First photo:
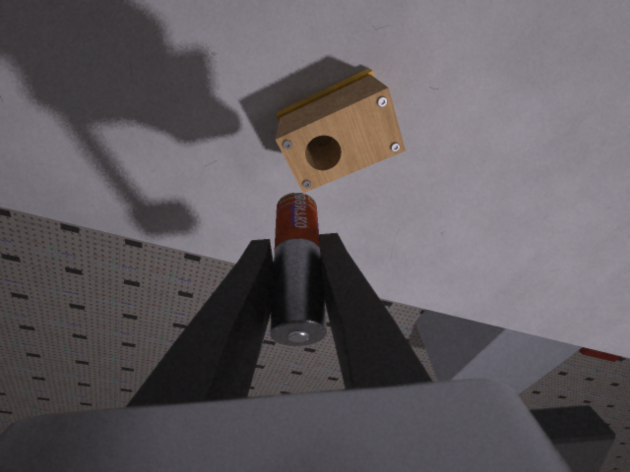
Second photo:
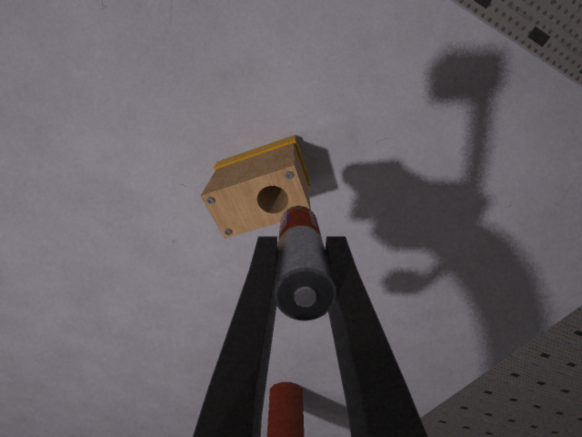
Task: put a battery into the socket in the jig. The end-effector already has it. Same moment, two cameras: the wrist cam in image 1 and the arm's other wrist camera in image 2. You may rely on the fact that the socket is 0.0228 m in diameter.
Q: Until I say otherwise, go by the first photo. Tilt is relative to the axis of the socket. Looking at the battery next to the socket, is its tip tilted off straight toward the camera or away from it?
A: Its tip is tilted off toward the camera.
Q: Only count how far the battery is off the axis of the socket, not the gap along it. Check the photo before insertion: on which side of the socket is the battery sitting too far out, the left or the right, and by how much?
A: The left, 17.5 mm
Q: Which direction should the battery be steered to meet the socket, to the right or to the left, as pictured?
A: It should be steered to the right.
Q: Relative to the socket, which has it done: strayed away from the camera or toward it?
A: away
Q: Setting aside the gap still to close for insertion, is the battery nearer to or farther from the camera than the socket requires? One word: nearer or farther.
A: farther
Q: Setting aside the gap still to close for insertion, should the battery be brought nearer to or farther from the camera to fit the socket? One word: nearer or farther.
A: nearer
